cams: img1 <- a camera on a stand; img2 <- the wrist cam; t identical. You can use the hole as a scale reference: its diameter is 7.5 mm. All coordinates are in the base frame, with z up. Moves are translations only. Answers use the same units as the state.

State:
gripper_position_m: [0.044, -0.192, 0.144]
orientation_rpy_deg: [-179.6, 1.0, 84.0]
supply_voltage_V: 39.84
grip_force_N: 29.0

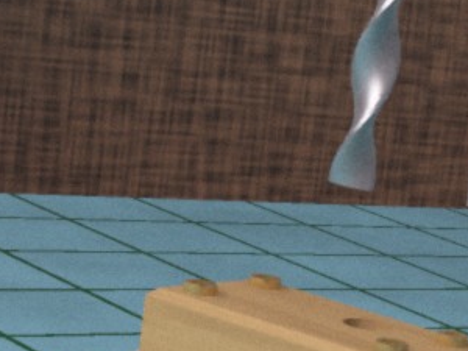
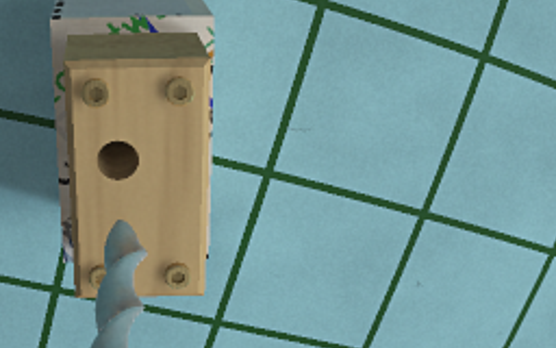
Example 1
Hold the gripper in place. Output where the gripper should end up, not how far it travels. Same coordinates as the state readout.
[0.044, -0.192, 0.144]
